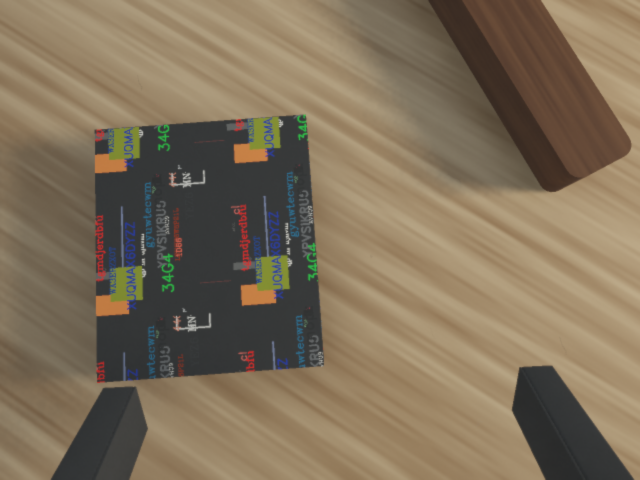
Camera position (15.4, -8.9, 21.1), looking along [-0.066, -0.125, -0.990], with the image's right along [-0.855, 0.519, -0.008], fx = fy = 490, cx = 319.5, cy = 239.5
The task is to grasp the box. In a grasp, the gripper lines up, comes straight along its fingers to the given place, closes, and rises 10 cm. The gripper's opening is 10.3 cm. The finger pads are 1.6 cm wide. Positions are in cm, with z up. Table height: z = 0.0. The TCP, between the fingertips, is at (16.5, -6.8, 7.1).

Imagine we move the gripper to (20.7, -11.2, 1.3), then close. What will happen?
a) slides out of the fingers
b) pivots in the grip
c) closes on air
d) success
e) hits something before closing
e

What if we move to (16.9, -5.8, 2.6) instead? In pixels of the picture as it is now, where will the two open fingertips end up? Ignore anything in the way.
(190, 412) and (472, 398)

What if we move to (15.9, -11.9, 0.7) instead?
(154, 260) and (399, 248)

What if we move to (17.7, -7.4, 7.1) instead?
(93, 412) and (466, 394)

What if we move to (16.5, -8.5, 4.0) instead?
(151, 344) and (450, 329)

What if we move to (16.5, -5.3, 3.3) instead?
(201, 422) and (496, 408)

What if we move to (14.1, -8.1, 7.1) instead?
(196, 319) and (560, 300)
